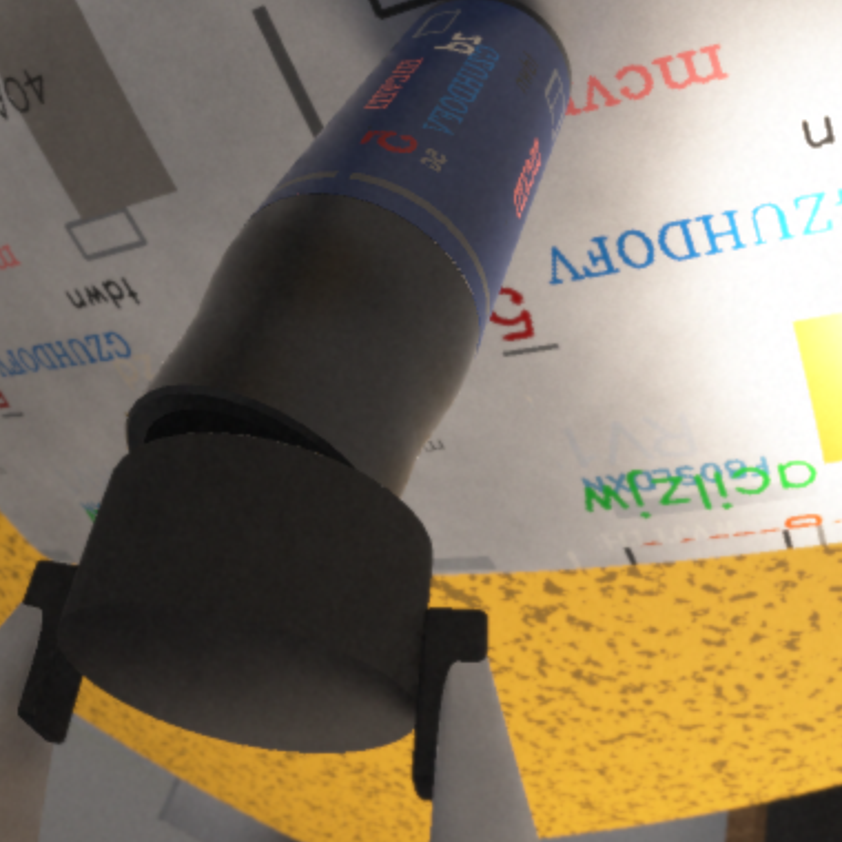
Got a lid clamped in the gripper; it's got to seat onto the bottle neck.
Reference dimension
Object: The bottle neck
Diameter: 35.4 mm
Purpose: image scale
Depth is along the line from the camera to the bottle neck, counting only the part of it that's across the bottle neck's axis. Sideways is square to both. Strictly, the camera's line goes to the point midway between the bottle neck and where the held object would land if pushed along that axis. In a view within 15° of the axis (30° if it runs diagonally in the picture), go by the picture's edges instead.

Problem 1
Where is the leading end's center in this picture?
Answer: (267, 535)
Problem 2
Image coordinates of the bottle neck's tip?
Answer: (247, 495)
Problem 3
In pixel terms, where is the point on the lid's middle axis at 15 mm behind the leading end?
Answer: (243, 646)
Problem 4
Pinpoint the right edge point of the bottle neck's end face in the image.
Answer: (369, 558)
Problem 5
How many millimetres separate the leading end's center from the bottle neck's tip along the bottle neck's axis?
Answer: 4.0 mm
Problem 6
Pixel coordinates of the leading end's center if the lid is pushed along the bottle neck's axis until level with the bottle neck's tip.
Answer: (280, 510)
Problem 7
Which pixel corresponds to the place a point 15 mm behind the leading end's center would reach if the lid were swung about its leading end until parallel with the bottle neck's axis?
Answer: (218, 636)
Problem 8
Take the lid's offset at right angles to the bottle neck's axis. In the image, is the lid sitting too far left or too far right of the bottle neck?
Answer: Right
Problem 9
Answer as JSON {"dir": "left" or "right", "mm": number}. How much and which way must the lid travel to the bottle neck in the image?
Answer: {"dir": "left", "mm": 4.4}
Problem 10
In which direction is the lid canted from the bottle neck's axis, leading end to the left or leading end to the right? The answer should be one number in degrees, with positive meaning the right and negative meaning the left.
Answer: -11
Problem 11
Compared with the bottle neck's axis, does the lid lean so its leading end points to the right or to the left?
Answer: left
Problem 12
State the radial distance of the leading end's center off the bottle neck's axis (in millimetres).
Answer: 4.4
